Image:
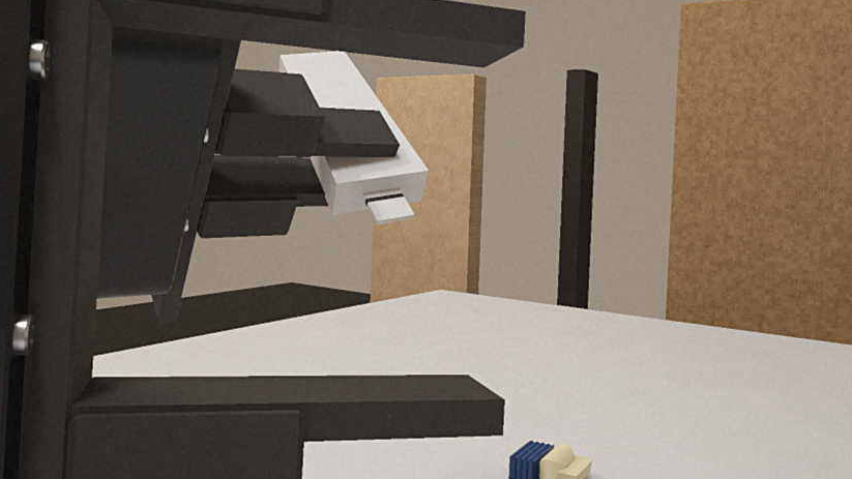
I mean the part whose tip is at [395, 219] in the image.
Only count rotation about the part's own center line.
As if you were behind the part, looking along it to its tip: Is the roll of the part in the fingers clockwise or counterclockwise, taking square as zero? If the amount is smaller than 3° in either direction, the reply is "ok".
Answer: Clockwise
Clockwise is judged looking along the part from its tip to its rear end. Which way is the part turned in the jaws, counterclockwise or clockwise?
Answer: Counterclockwise
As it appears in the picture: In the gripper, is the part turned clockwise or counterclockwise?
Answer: Counterclockwise
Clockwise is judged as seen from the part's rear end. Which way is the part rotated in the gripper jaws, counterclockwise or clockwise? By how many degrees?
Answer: Clockwise, 10°
